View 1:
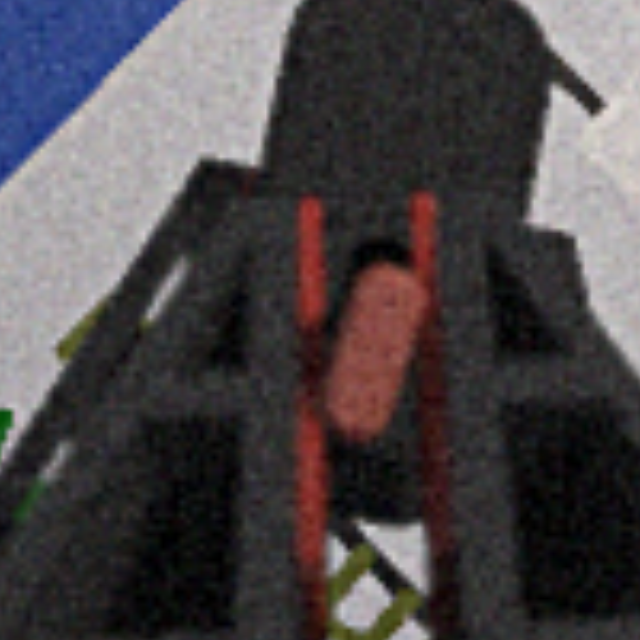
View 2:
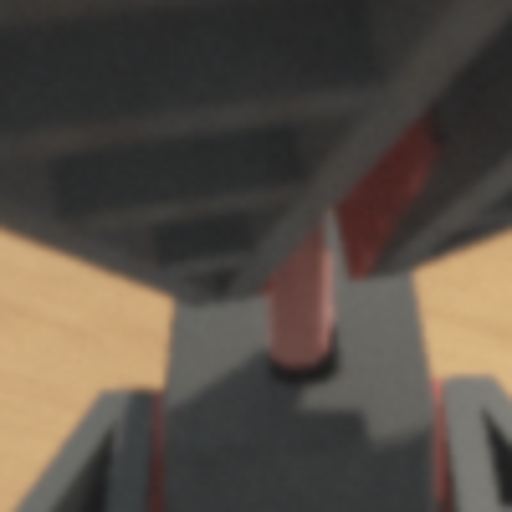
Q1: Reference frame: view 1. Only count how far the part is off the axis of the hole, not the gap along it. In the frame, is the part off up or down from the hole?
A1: down
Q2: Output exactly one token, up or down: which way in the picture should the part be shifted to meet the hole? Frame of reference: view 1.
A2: up
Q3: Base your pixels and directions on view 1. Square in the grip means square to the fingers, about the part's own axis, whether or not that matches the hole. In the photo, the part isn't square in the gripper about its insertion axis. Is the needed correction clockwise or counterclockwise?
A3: Counterclockwise
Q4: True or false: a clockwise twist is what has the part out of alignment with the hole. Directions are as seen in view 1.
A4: True
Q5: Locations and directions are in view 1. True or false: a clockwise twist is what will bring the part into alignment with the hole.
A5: False
